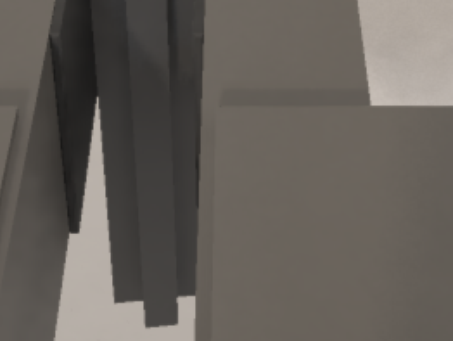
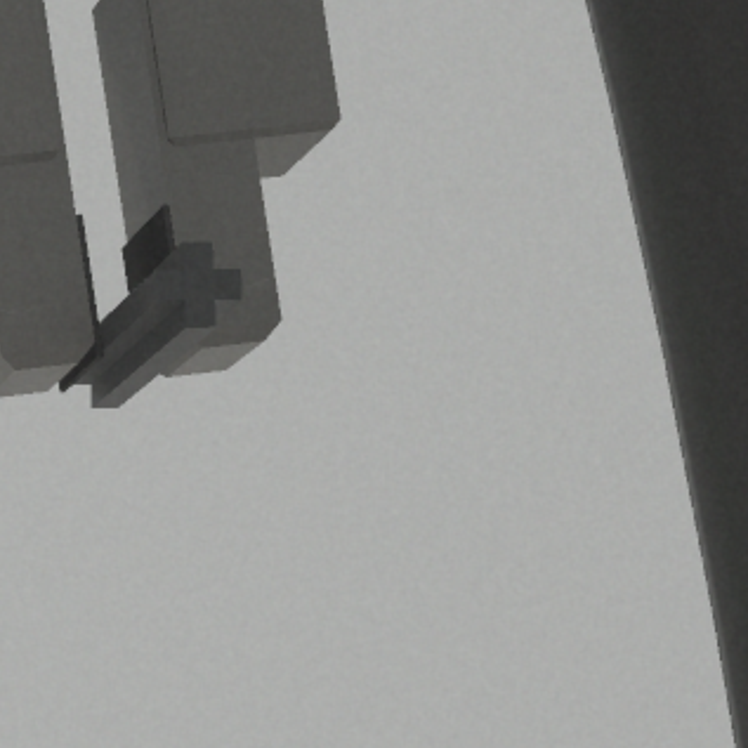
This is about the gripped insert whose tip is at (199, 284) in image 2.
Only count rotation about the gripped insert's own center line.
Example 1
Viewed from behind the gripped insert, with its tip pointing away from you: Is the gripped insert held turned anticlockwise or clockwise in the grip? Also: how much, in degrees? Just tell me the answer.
Anticlockwise, 6°
